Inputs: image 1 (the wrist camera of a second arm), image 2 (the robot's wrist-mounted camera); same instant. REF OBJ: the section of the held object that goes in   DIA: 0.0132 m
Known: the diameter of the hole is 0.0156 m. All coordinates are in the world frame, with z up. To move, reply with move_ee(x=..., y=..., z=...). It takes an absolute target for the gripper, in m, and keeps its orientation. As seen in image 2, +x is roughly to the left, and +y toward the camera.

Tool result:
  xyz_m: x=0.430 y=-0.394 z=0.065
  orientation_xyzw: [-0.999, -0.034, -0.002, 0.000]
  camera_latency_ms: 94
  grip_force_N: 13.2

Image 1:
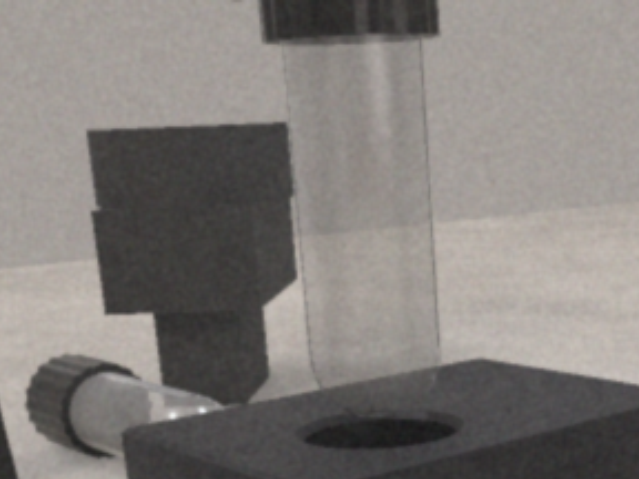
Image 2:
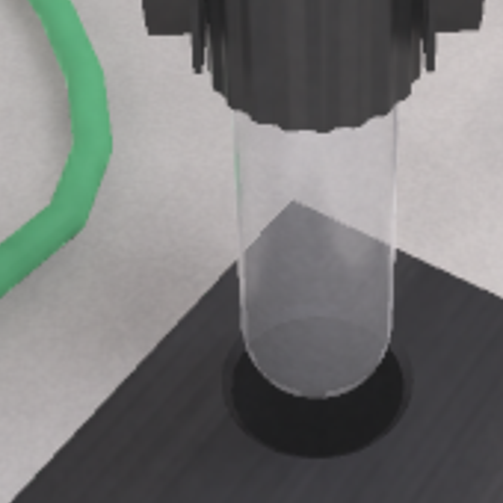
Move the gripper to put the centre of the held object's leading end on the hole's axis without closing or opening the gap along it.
move_ee(x=0.430, y=-0.394, z=0.065)
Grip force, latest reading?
13.2 N
